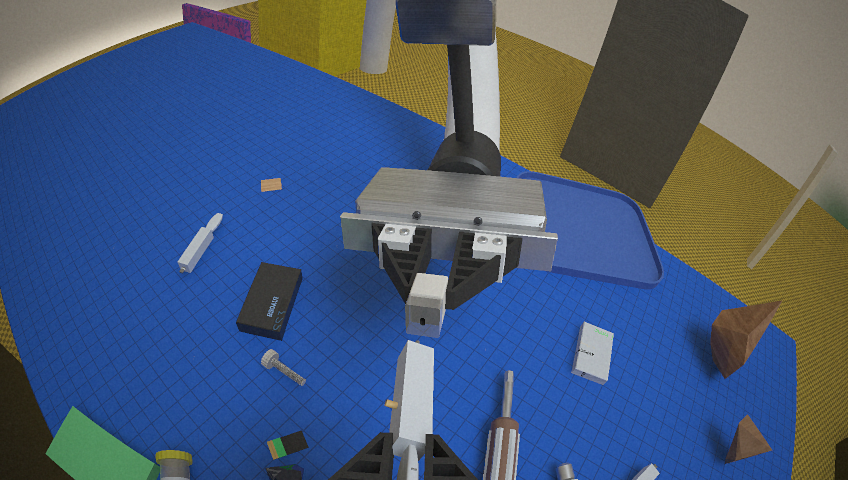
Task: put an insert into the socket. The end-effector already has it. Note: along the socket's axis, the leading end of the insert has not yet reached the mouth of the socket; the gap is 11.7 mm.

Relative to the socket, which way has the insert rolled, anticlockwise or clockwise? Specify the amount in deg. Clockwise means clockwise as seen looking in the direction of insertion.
Unclear from this view: somewhere between 34.0° clockwise and 1.0° anticlockwise. A closer look or another angle would help.
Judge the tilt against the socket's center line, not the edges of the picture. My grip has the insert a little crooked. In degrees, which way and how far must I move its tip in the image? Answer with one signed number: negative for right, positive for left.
-8.3°
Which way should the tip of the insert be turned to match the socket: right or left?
Right
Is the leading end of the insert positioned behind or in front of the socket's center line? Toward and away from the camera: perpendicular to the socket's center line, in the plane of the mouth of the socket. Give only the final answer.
behind
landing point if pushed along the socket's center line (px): (422, 324)
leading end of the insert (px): (416, 343)
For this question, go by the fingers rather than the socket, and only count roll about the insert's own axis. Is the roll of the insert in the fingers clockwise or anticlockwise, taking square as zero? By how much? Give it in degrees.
Unclear from this view: probably between 53.0° clockwise and 19.0° clockwise. A closer look or another angle would help.
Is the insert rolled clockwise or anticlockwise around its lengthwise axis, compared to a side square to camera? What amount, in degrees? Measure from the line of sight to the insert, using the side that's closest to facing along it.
Hard to tell from this view: probably between 24.0° clockwise and 11.0° anticlockwise. I'd look again from closer, or from another side.
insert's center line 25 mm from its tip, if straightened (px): (402, 390)
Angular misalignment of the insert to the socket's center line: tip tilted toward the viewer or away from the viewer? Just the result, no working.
away
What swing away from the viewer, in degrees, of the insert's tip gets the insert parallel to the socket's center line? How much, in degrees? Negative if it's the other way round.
-5.8
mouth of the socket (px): (422, 321)
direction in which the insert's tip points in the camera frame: [0.03, -0.47, 0.88]
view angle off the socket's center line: 44.3°
